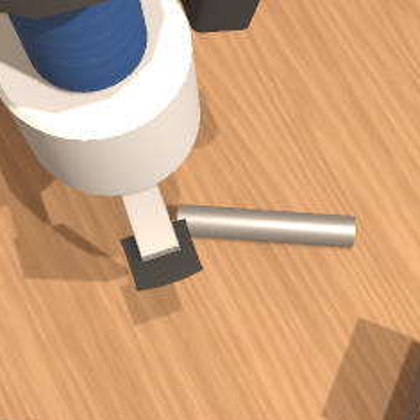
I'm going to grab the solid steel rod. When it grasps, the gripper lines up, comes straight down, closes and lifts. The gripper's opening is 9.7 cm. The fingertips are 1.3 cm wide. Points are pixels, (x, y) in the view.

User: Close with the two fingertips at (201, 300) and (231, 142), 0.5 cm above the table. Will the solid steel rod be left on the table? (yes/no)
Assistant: no
